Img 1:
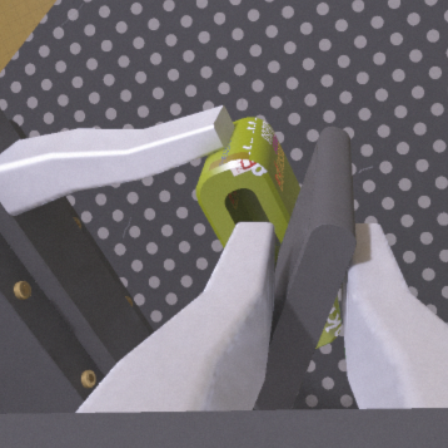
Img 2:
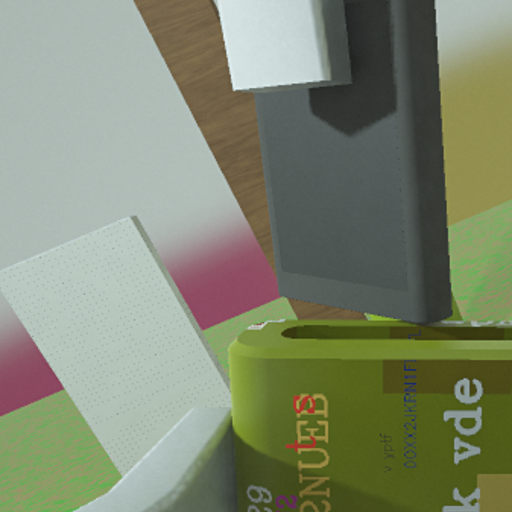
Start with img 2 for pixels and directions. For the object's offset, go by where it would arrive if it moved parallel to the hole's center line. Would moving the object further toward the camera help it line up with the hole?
Yes
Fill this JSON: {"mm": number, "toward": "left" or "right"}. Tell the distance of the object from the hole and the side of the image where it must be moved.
{"mm": 9.0, "toward": "right"}
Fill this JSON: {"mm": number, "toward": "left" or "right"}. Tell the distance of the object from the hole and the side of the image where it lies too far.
{"mm": 9.0, "toward": "left"}
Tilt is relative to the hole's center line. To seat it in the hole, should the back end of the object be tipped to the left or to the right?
right
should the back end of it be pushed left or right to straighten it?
right
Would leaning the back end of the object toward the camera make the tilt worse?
Yes
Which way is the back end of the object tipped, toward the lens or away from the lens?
Toward the lens
